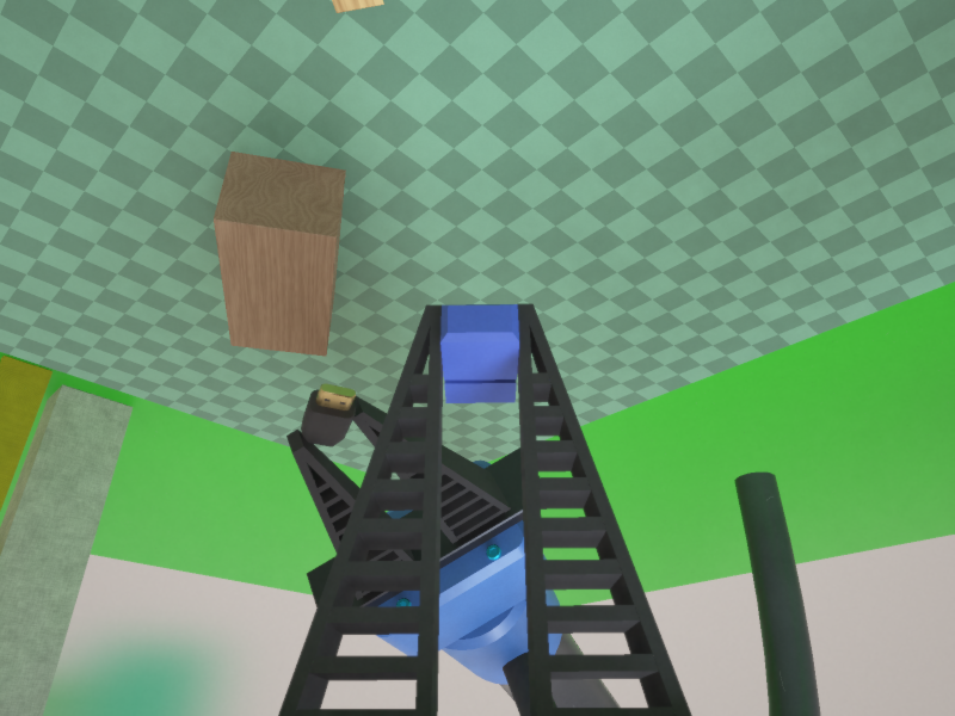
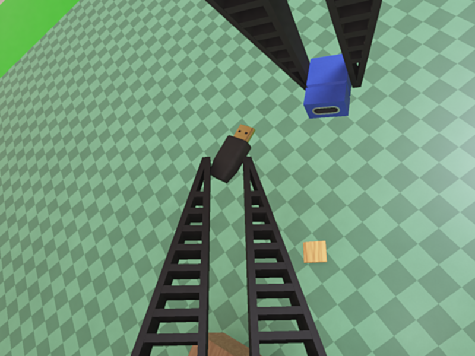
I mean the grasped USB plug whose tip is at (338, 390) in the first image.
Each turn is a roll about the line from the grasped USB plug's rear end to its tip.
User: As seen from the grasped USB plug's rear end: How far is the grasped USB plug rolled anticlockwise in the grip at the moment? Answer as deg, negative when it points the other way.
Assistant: +34
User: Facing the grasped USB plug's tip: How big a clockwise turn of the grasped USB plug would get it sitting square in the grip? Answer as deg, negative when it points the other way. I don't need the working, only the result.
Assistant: -34
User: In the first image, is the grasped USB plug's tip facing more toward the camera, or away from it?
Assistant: toward
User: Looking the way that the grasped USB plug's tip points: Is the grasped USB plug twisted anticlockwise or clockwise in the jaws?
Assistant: anticlockwise
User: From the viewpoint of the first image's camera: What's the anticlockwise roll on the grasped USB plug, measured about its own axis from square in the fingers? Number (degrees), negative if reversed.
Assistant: -34
